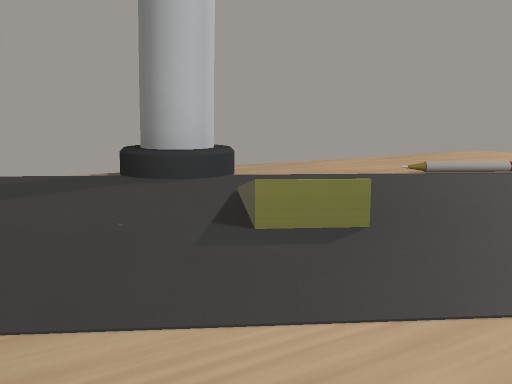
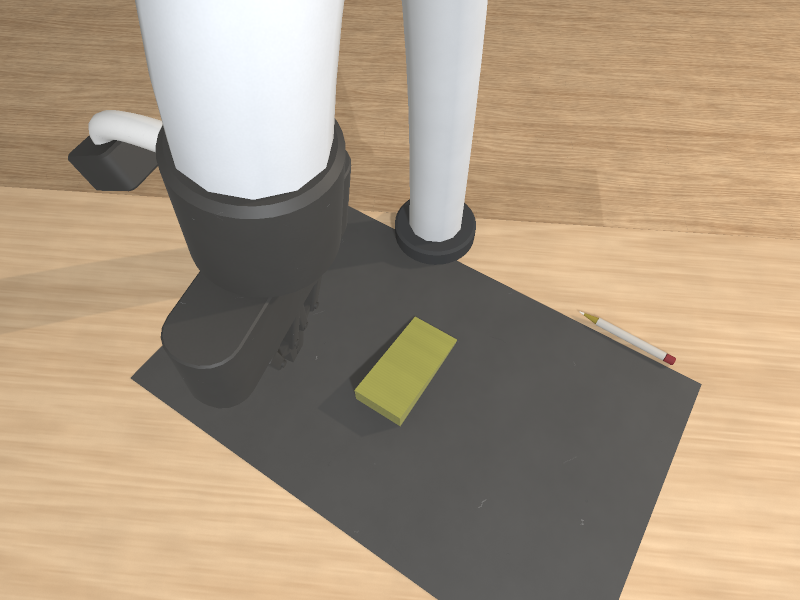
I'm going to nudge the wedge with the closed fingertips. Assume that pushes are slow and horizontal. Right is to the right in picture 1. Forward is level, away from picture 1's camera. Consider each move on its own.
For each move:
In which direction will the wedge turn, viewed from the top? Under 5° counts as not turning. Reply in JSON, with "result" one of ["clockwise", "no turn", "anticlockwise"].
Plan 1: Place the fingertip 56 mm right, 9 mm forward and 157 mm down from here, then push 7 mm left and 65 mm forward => {"result": "anticlockwise"}
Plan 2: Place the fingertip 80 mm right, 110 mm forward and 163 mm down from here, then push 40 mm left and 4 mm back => {"result": "anticlockwise"}
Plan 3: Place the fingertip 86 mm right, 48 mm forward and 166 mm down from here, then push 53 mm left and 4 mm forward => {"result": "clockwise"}
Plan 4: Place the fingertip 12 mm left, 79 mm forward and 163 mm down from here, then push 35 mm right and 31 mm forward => {"result": "clockwise"}
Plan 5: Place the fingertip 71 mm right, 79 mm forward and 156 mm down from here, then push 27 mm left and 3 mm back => {"result": "clockwise"}
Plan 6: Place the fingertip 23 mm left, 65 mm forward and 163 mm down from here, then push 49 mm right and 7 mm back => {"result": "anticlockwise"}
